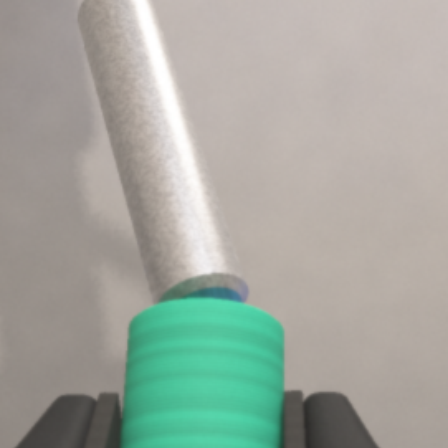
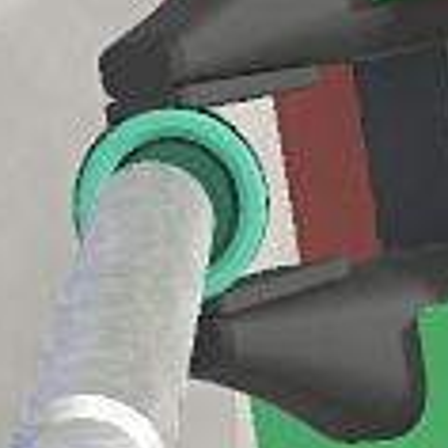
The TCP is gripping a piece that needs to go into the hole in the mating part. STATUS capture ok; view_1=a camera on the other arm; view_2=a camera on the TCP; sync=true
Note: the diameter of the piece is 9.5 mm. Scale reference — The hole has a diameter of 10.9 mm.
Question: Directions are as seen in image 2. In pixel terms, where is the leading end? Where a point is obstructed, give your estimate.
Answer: (153, 218)

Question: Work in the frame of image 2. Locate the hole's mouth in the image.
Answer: (171, 209)

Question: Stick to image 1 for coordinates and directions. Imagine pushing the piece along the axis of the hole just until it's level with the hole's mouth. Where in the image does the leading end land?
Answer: (204, 334)

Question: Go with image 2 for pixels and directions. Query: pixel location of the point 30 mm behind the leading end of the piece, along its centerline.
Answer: (113, 374)

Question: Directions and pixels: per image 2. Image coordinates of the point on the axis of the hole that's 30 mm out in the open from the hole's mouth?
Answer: (171, 214)

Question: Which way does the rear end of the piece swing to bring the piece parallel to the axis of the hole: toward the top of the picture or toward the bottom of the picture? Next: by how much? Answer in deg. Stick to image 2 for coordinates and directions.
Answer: up, 18°

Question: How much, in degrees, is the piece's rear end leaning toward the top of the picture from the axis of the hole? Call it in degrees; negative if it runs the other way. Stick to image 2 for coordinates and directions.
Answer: -18

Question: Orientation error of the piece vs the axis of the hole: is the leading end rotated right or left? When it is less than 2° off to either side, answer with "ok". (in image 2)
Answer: right

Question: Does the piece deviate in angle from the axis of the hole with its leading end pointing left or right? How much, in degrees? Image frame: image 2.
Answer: right, 5°

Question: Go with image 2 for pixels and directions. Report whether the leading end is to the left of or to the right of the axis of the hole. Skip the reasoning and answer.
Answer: left

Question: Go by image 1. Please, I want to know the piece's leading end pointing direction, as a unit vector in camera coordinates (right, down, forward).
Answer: [0.29, 0.84, -0.47]

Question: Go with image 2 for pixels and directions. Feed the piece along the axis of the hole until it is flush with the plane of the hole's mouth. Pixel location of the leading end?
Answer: (153, 218)

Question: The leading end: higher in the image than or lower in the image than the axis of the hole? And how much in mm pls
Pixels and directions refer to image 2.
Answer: lower, 1 mm

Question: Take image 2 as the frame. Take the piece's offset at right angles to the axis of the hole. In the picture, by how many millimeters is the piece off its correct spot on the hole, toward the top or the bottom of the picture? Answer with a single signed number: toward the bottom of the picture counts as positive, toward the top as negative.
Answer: +1 mm

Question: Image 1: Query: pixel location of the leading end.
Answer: (205, 309)

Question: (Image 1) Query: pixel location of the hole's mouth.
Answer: (207, 328)

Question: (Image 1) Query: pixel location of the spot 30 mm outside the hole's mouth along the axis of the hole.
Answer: (216, 73)

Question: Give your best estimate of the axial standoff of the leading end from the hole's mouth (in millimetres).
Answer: 3 mm
